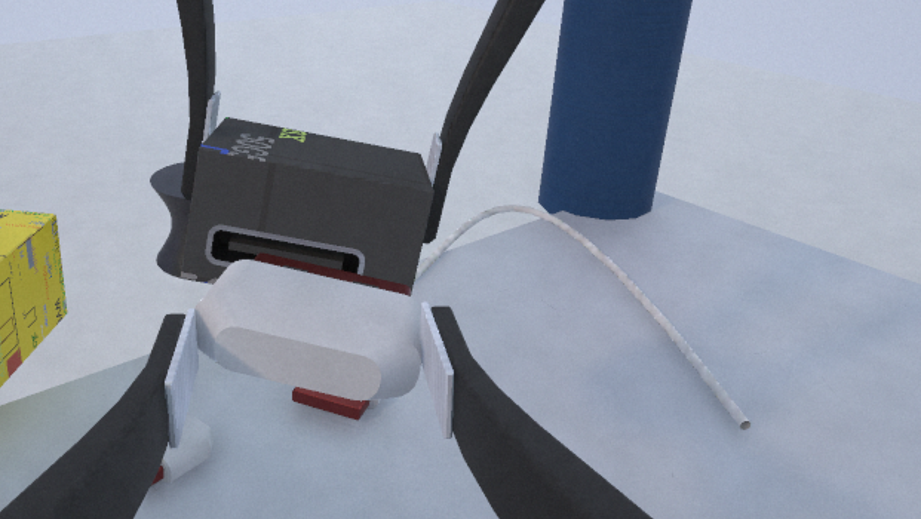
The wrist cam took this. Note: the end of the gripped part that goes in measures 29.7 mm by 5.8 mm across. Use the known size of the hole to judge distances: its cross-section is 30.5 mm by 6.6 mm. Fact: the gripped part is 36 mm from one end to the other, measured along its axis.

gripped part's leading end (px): [331, 282]
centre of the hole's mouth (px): [285, 256]
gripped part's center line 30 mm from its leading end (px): [303, 348]
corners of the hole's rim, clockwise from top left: [214, 228], [361, 255], [355, 284], [209, 258]
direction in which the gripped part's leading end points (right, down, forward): [0.12, -0.25, 0.96]
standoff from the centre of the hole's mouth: 15 mm
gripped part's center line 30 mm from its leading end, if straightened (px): [326, 353]
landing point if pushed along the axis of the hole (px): [333, 255]
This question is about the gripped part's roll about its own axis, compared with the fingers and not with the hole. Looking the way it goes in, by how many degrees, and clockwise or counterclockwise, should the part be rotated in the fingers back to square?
It should be rotated 11° counterclockwise back to square.
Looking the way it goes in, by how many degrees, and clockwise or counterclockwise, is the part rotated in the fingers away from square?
It's rotated 11° clockwise away from square.
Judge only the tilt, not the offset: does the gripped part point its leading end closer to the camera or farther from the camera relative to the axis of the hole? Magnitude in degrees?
0 degrees
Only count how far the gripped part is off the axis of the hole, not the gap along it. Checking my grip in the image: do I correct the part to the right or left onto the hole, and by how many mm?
Left, 10 mm
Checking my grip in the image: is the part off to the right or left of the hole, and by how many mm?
Right, 10 mm
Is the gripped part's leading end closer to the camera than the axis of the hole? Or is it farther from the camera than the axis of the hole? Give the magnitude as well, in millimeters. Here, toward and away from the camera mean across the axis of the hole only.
closer, 2 mm
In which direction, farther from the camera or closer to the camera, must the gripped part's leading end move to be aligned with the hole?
farther
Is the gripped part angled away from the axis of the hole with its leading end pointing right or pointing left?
right
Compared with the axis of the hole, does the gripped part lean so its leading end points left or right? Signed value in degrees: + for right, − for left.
7
